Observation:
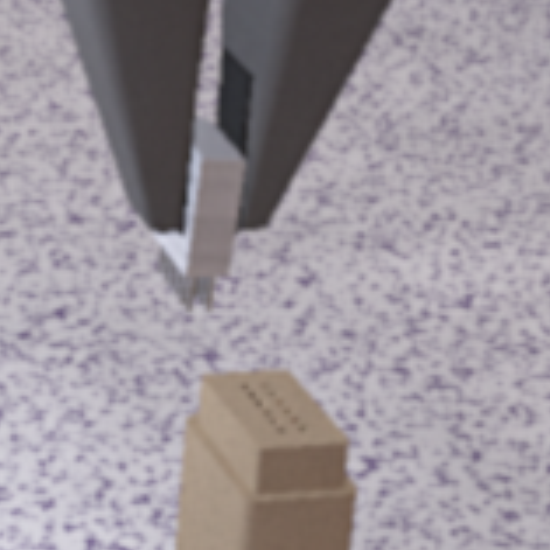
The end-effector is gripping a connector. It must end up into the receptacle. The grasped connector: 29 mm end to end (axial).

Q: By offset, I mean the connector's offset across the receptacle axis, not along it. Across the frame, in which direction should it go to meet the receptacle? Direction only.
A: right
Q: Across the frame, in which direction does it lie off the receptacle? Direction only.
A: left
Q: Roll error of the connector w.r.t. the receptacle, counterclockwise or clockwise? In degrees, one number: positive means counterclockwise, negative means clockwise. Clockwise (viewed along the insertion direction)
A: -1
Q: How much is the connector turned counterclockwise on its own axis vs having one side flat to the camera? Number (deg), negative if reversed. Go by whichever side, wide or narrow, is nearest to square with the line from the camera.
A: 20
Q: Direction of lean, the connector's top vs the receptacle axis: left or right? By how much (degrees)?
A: Right, 3°
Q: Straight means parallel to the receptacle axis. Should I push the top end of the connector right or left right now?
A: Left
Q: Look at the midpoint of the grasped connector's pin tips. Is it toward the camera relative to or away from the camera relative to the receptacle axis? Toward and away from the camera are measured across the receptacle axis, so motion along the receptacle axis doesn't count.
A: Away
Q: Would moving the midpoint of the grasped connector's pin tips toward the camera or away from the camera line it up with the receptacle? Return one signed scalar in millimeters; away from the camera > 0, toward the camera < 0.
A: -40.8
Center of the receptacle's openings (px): [274, 407]
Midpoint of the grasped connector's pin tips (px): [183, 291]
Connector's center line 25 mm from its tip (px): [201, 158]
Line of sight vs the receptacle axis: 66°
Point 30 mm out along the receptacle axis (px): [290, 235]
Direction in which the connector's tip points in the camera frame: [-0.11, 0.93, 0.34]
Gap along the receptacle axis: 2.7 mm
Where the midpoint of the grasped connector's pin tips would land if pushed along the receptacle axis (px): [182, 306]
